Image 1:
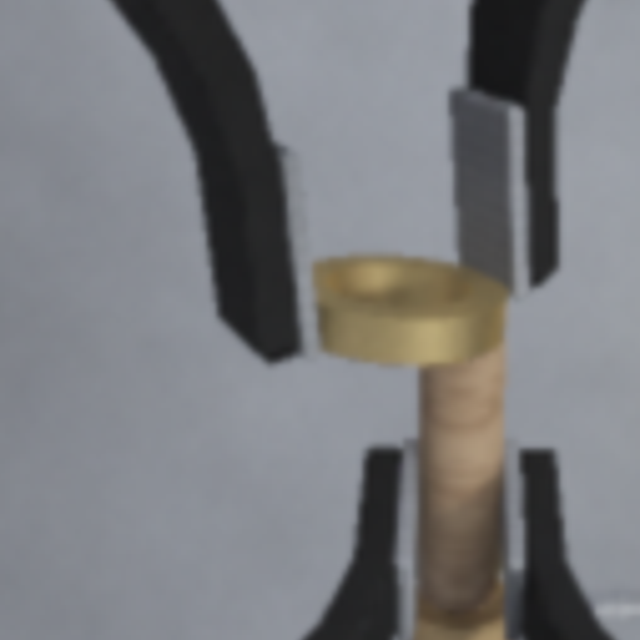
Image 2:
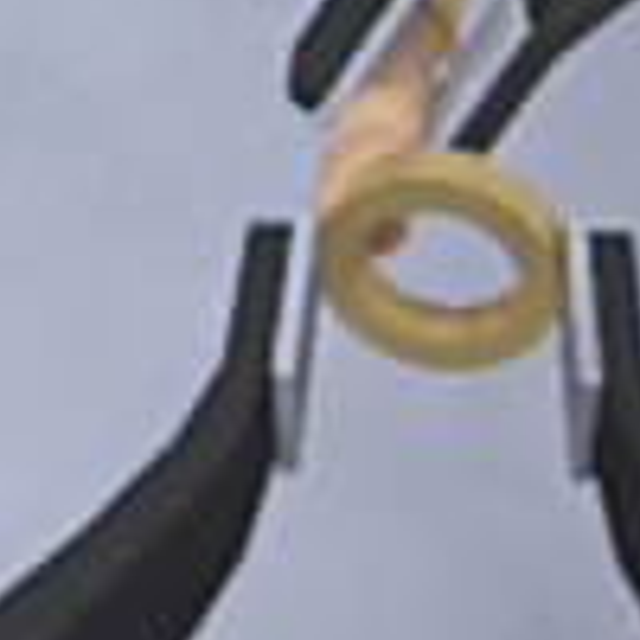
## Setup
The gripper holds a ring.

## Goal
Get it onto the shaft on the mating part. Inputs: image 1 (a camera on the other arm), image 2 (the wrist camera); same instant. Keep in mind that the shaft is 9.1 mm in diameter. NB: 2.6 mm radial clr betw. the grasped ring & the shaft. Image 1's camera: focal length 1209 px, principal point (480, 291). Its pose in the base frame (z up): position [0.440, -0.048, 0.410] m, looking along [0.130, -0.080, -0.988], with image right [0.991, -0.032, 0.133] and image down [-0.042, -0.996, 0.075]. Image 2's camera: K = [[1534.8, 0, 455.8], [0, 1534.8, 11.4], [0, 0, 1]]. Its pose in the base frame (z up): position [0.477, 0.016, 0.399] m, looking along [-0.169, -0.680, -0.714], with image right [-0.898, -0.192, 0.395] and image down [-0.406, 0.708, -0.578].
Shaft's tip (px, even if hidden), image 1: (461, 323)
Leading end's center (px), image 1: (395, 328)
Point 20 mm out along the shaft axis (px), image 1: (463, 131)
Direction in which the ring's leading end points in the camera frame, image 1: [-0.09, 0.95, 0.29]
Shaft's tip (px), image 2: (358, 231)
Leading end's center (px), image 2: (445, 244)
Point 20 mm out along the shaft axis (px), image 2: (322, 397)
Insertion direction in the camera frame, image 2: [0.08, -0.52, 0.85]
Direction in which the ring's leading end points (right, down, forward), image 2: [0.18, -0.52, 0.83]
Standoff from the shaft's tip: 1.2 mm
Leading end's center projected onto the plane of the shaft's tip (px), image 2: (446, 235)
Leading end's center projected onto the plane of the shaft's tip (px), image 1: (395, 339)
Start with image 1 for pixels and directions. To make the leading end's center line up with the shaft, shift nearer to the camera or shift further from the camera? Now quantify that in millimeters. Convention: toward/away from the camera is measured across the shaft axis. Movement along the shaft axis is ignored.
Further, 4.1 mm
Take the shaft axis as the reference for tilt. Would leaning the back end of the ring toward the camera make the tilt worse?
No
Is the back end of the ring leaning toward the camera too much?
No
